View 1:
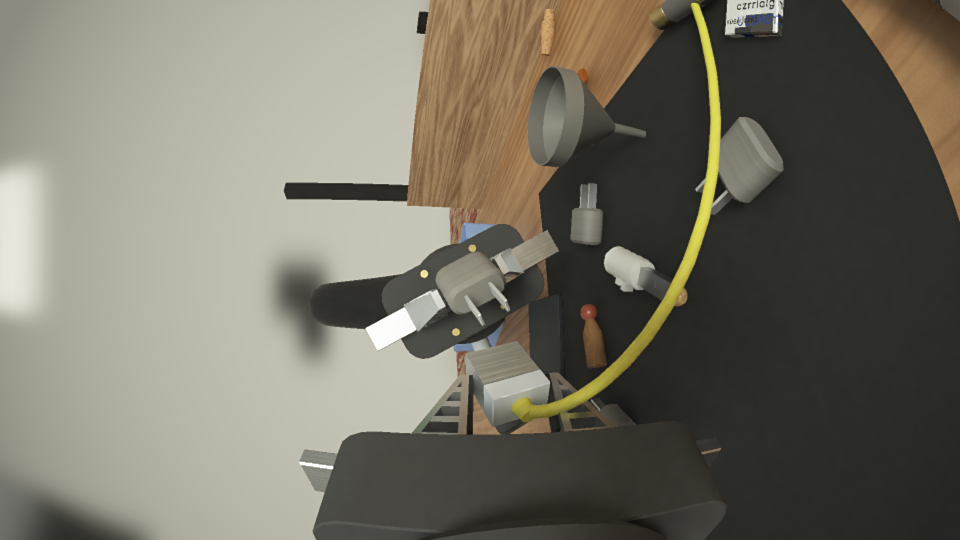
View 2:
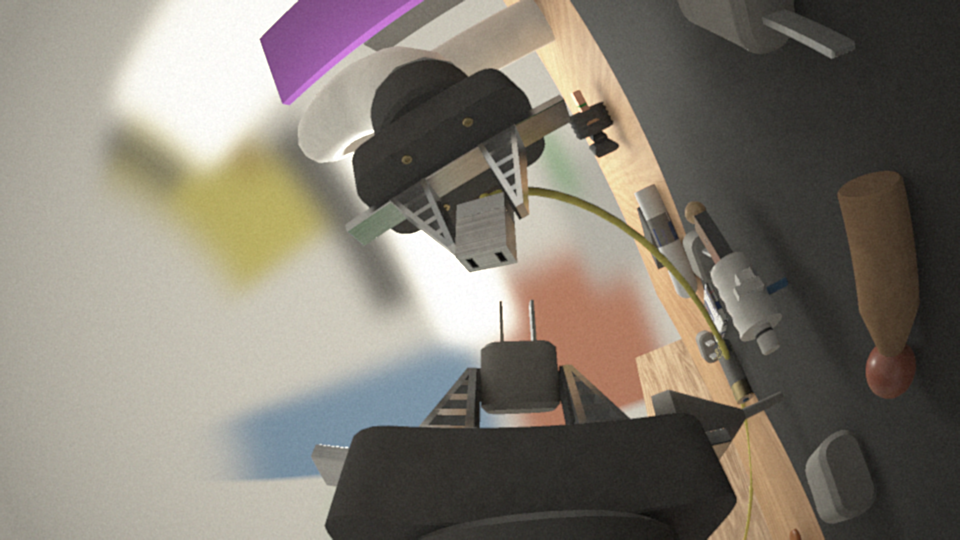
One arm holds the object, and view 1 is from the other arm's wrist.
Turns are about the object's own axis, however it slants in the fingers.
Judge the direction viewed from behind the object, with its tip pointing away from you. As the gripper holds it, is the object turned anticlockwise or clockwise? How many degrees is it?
0 degrees
